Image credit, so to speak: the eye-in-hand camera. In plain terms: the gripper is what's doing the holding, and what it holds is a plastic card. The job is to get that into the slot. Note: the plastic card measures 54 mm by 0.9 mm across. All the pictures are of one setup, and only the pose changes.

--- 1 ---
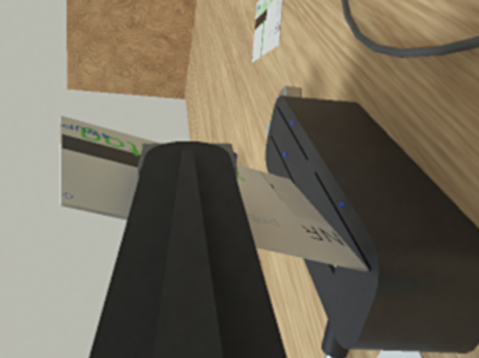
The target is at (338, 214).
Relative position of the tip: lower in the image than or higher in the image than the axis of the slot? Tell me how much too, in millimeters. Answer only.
1.9 mm lower

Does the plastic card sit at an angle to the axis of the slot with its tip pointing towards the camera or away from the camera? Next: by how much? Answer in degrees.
16 deg away

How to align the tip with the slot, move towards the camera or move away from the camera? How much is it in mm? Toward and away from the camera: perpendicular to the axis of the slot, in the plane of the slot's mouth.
1.8 mm towards

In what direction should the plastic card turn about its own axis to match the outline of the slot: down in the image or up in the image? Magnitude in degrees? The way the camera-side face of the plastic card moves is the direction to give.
4 deg down
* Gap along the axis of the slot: 4.5 mm

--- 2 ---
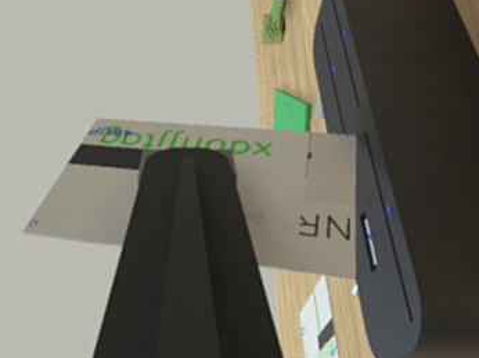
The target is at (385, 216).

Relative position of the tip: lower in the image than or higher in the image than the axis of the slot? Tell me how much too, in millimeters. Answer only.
5.0 mm higher

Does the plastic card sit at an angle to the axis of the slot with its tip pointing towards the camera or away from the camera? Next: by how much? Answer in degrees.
14 deg towards

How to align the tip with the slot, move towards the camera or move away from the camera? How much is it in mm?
2.5 mm towards

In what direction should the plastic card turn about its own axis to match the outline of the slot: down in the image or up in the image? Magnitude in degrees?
16 deg down
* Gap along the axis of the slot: 6.8 mm

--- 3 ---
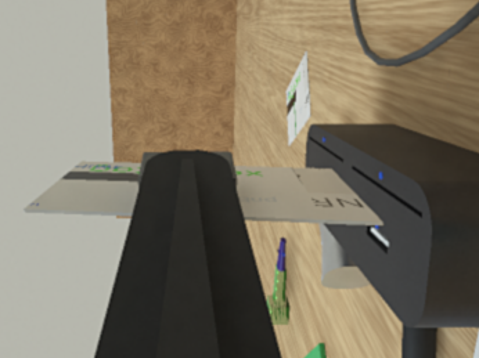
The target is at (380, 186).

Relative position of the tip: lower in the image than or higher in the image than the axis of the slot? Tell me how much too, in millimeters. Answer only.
1.5 mm lower

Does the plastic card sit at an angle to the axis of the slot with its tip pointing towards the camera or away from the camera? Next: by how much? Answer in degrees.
3 deg towards

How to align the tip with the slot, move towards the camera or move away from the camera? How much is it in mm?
6.0 mm away

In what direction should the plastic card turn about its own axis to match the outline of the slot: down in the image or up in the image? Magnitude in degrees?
1 deg up
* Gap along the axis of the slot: 10.3 mm

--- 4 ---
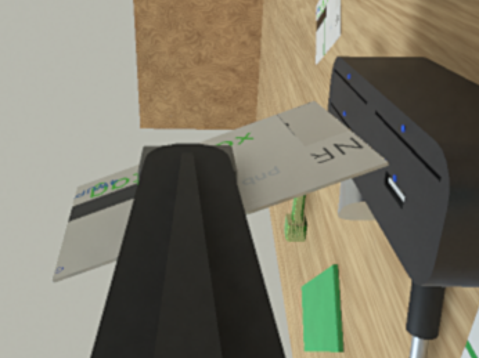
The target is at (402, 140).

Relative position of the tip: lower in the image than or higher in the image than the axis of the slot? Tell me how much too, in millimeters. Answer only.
3.4 mm higher

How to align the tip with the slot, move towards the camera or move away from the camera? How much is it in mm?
1.6 mm away

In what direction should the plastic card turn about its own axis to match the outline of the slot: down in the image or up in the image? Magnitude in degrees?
1 deg up
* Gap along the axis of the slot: 16.4 mm

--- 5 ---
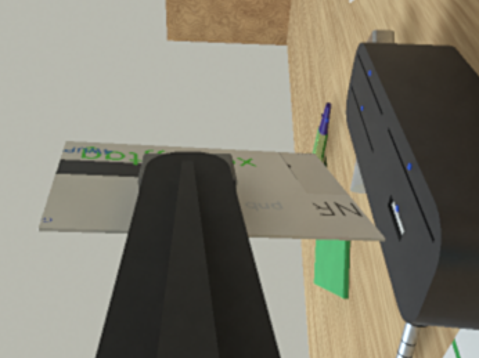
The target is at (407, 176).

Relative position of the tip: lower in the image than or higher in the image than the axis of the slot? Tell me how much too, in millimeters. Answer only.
5.4 mm lower

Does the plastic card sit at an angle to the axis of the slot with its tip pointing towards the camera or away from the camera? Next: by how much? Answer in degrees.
13 deg away

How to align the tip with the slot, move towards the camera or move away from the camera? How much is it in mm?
4.8 mm towards

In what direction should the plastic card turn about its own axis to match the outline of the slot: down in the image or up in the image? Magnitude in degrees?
11 deg down
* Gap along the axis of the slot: 16.4 mm

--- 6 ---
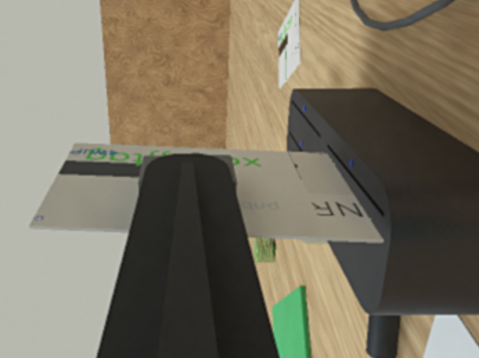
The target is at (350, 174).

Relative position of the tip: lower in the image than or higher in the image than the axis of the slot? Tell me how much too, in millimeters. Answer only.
4.8 mm lower

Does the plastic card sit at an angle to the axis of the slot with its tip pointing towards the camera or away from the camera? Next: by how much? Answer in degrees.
1 deg away

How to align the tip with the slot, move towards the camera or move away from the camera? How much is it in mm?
5.2 mm away

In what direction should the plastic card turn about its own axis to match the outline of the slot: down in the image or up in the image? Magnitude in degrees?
3 deg up
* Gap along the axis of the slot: 1.9 mm

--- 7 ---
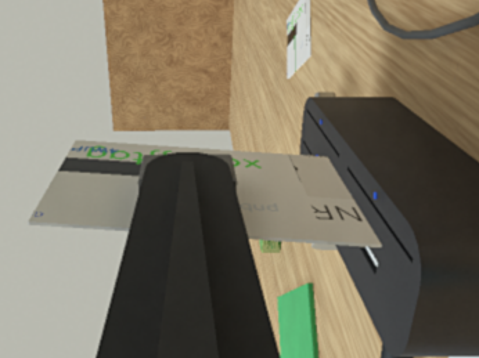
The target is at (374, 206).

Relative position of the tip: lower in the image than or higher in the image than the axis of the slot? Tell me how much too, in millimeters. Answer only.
3.4 mm higher

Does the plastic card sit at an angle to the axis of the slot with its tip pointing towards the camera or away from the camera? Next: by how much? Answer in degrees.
1 deg away

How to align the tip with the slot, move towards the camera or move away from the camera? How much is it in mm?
0.0 mm

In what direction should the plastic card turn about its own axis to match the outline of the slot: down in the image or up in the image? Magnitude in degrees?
0 deg
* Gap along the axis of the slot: 7.0 mm

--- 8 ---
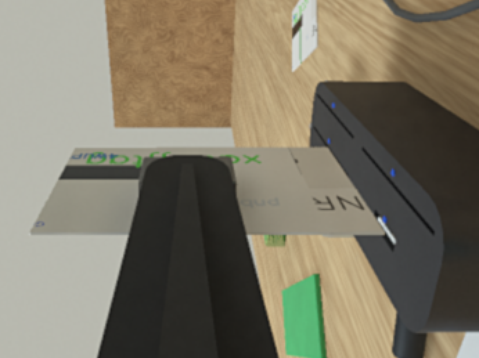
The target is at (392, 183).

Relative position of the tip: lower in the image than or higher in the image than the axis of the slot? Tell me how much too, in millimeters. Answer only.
0.0 mm

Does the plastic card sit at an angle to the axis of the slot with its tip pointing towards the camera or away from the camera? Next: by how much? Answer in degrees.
0 deg

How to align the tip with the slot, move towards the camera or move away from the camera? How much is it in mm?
0.0 mm

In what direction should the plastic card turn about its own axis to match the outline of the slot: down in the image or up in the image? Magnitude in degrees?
0 deg
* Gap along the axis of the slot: 11.7 mm
